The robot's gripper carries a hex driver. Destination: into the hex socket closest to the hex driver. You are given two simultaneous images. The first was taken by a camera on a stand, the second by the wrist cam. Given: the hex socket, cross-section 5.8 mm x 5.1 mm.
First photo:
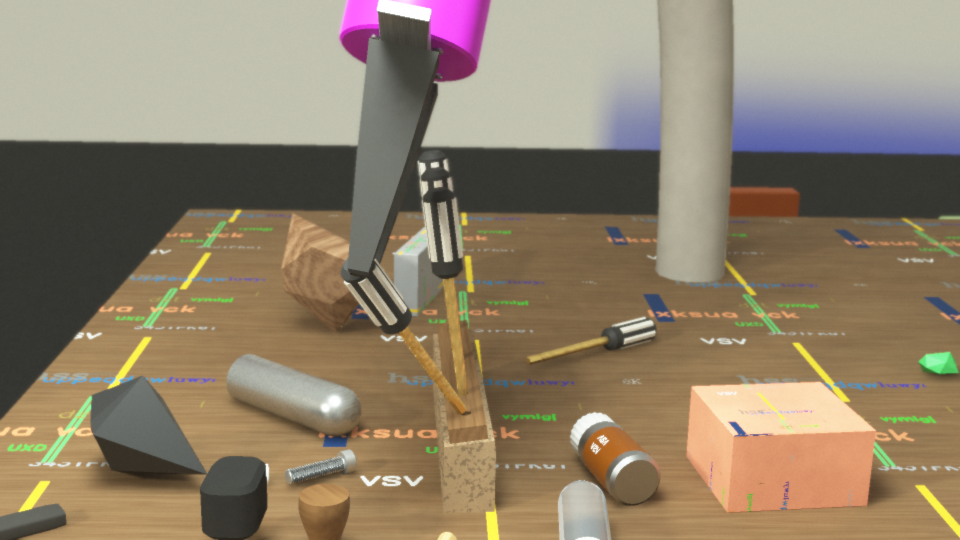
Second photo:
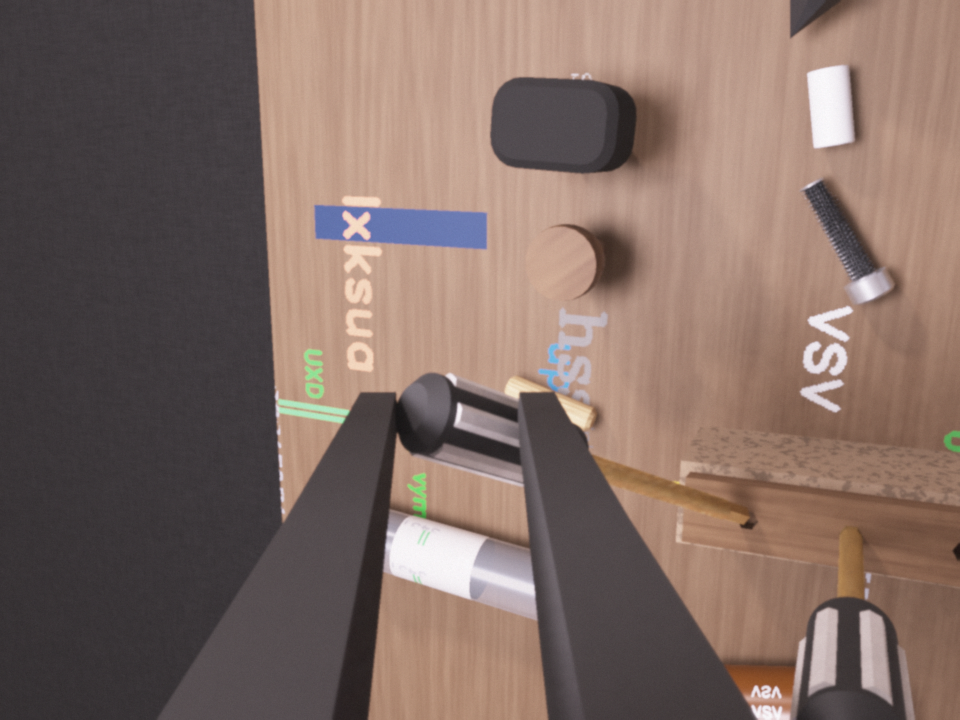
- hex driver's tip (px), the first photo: (461, 410)
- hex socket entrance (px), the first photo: (465, 413)
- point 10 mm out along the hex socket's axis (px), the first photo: (463, 395)
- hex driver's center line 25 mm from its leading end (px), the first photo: (441, 382)
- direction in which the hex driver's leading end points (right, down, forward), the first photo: [0.39, 0.63, 0.67]
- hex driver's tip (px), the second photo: (741, 515)
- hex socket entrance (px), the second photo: (747, 520)
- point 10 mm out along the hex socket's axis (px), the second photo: (743, 530)
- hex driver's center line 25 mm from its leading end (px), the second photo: (690, 498)
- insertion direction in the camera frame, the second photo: [0.41, -0.09, 0.91]
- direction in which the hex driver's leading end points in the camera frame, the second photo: [0.73, 0.29, 0.62]
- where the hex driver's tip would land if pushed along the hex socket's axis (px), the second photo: (742, 512)
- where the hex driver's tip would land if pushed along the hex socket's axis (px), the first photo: (462, 414)

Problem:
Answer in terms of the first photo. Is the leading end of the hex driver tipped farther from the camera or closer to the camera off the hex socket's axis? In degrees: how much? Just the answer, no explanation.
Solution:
28° farther

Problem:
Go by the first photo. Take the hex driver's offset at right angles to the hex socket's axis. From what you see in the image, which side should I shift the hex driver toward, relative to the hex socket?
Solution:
The right

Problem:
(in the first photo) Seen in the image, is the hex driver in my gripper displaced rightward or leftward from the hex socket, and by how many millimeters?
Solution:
Leftward, 1.9 mm

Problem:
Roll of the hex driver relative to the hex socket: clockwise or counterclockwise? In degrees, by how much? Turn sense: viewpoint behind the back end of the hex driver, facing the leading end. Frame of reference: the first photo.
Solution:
2° clockwise

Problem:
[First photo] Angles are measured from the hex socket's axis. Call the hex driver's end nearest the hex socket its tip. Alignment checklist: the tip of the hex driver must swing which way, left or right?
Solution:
left

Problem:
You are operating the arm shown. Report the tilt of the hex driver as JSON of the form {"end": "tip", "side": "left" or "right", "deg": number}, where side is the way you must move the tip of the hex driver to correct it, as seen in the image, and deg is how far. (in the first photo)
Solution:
{"end": "tip", "side": "left", "deg": 19}

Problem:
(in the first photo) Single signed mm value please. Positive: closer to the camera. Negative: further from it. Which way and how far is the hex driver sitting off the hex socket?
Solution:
1.3

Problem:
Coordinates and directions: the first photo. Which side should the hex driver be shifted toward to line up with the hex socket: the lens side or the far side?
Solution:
the far side
